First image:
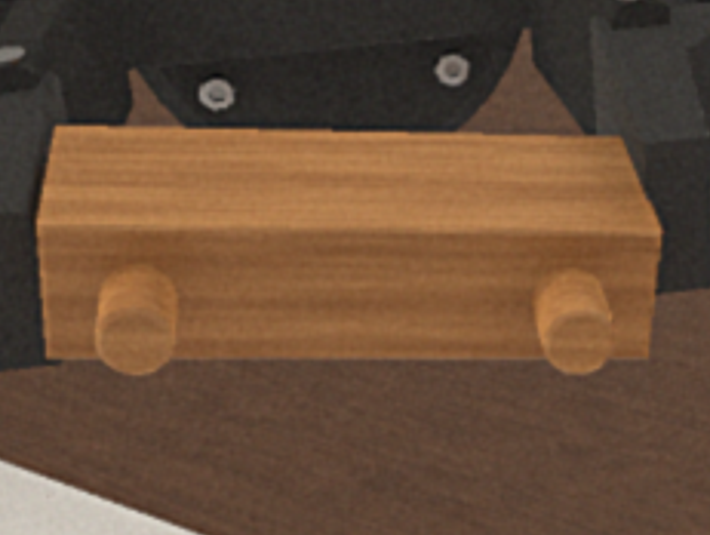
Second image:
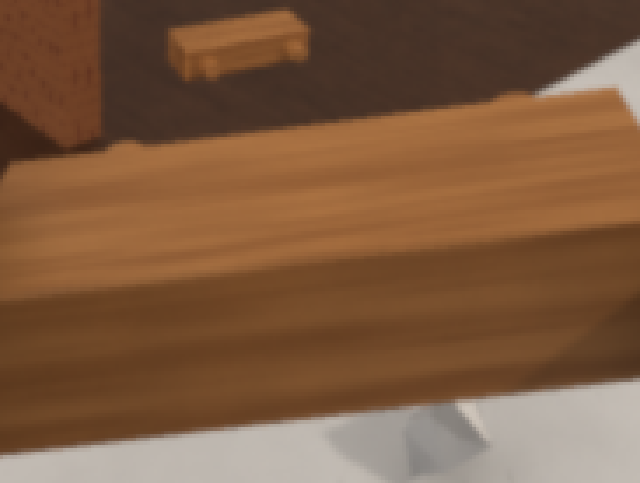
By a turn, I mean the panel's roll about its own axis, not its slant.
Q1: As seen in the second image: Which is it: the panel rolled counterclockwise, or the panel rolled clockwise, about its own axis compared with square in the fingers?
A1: counterclockwise

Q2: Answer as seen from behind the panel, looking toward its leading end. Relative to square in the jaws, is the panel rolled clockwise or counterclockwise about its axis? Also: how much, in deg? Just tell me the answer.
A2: counterclockwise, 8°

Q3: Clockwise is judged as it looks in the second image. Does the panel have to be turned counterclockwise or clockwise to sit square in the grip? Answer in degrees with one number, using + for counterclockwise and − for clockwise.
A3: -8
